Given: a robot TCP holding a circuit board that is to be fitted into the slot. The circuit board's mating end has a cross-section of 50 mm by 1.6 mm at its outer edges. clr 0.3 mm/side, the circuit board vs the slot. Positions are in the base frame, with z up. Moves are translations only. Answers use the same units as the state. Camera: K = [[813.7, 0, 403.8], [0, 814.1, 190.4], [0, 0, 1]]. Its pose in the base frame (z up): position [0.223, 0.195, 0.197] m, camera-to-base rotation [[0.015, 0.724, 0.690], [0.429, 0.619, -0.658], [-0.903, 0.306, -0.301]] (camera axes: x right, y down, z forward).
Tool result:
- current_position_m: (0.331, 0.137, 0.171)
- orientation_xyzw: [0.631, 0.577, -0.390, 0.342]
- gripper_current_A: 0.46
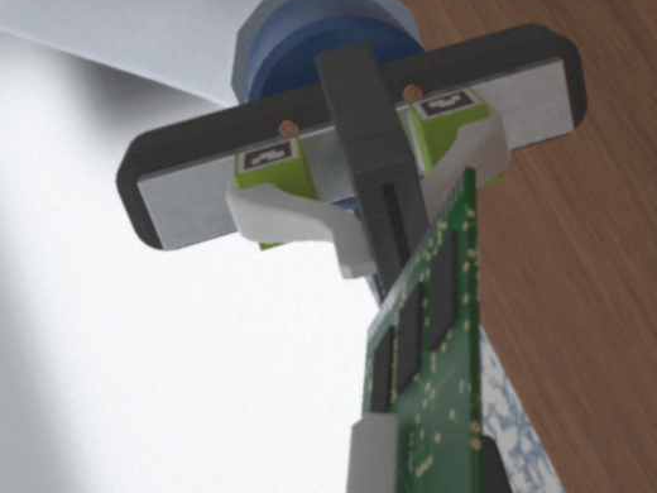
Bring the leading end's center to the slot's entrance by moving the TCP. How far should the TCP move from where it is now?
(0.014, -0.007, -0.002)
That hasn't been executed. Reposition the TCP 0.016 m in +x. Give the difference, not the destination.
(0.016, 0.000, 0.000)
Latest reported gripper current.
0.46 A
